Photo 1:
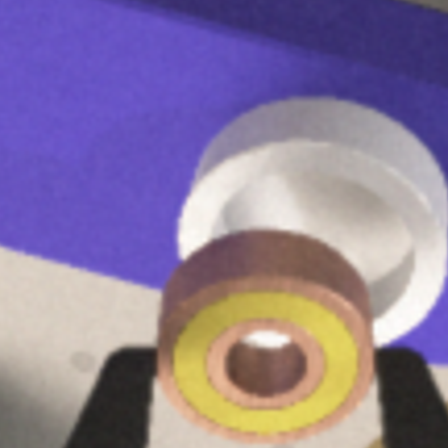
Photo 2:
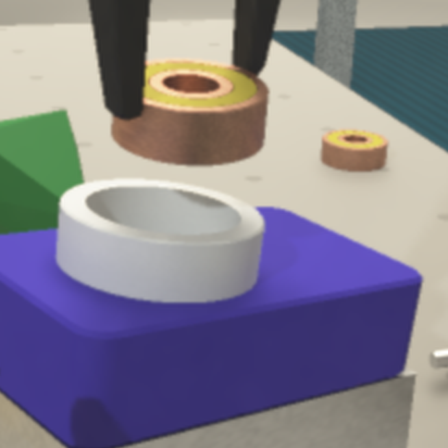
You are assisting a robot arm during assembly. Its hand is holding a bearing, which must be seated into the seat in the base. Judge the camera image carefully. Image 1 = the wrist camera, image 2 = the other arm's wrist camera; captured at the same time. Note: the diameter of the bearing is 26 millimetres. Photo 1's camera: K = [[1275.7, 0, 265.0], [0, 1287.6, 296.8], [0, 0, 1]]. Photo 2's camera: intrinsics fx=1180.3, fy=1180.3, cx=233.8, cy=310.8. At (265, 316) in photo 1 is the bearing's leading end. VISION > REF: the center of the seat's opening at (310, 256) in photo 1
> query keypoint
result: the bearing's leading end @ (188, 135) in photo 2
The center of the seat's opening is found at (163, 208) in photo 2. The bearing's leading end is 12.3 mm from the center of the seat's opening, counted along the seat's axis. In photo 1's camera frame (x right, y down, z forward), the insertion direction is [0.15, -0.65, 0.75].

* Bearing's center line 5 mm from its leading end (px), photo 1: (265, 342)
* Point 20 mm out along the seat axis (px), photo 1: (290, 363)
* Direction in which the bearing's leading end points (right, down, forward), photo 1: [0.00, -0.61, 0.79]
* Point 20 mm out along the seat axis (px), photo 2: (176, 92)
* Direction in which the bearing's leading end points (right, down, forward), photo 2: [-0.08, 0.86, 0.50]
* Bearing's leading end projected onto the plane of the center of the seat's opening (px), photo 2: (179, 205)
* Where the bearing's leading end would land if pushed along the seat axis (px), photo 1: (279, 252)

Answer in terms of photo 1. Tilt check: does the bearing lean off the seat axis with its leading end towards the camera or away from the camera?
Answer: Away

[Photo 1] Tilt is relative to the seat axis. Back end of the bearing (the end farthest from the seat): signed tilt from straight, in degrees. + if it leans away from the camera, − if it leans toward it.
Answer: -4°

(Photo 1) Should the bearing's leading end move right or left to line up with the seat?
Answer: Right

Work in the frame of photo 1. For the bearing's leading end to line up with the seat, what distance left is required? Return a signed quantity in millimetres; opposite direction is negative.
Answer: -4.1

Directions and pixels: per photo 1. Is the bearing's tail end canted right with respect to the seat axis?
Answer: Yes

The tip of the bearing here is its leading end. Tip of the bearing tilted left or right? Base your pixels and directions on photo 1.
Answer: Left

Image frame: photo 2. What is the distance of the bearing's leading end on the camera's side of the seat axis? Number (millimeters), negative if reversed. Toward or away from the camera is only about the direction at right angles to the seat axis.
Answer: -3.1

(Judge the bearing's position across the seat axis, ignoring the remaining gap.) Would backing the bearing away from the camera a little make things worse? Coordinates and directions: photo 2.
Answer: Yes

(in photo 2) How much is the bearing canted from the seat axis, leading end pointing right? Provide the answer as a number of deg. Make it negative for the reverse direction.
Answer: 3

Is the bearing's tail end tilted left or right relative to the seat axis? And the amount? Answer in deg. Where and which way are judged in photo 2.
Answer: 3° left
